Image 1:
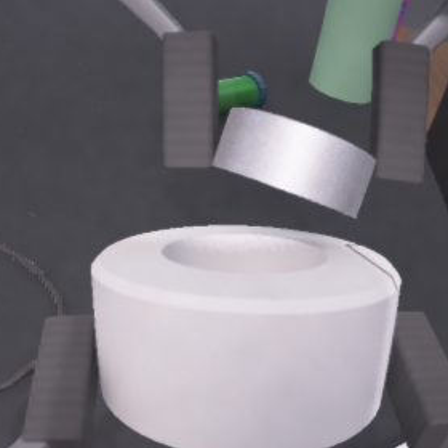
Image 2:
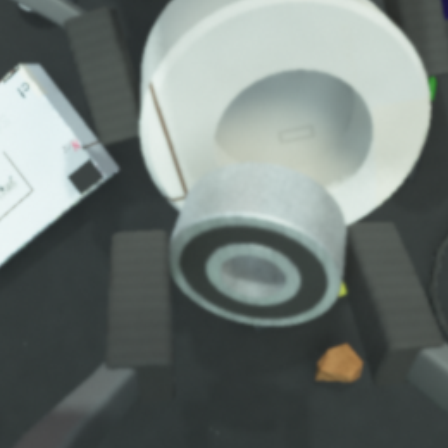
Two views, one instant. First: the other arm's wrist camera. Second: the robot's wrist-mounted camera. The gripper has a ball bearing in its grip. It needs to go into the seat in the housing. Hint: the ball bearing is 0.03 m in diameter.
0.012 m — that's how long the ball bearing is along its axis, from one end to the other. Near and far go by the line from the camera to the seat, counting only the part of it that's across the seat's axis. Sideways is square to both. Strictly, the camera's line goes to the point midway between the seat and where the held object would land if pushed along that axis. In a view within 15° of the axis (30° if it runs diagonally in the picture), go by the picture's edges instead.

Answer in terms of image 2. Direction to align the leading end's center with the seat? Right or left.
Right
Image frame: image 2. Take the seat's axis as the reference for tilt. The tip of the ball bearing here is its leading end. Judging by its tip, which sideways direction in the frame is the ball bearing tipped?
Right
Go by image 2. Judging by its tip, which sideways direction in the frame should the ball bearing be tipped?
Left
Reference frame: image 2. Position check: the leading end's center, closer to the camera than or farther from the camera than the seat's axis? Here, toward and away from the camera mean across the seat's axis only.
Farther
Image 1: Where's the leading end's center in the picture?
x=284, y=190
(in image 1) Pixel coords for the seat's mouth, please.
x=244, y=250
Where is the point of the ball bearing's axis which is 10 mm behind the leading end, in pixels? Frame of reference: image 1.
x=300, y=143
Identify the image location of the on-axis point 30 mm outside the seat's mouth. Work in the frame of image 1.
x=247, y=84
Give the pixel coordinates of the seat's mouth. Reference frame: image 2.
x=295, y=142
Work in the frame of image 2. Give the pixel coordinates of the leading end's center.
x=263, y=225
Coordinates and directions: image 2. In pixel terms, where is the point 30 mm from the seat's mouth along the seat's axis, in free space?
x=336, y=257
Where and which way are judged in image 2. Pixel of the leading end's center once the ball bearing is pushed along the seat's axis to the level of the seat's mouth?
x=255, y=191
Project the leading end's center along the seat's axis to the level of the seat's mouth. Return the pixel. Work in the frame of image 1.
x=281, y=240
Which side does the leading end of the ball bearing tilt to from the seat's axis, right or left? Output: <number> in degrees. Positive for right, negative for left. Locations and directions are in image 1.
-17.3
